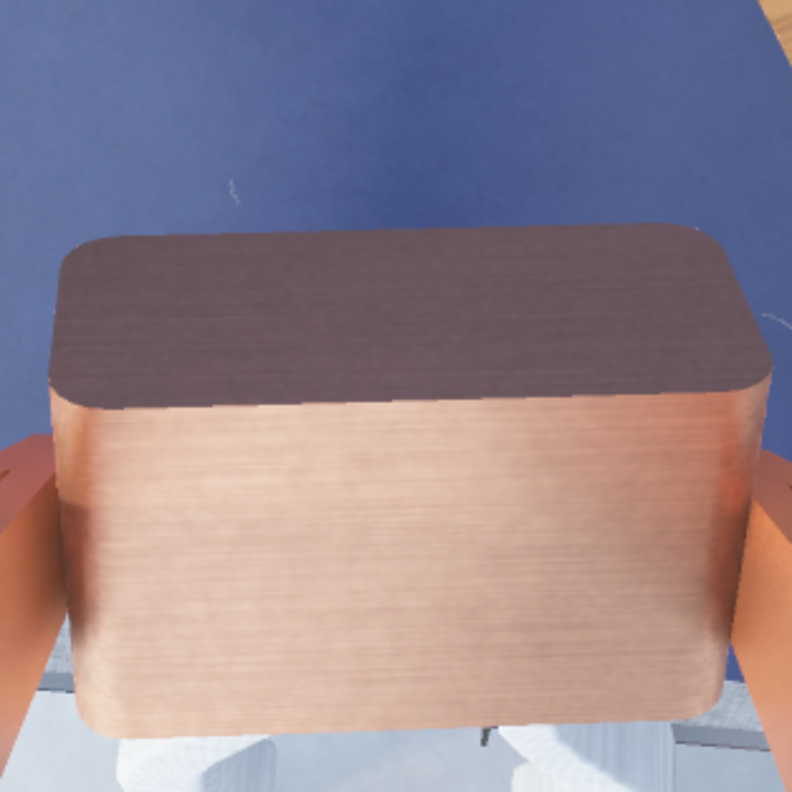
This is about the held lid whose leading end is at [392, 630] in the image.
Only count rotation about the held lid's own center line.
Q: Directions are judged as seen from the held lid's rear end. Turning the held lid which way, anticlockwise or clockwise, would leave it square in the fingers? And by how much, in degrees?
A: 6 deg clockwise

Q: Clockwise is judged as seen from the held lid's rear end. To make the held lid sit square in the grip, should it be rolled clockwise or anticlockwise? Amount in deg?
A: 6 deg clockwise

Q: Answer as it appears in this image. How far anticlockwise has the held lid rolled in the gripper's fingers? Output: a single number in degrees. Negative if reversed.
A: 6
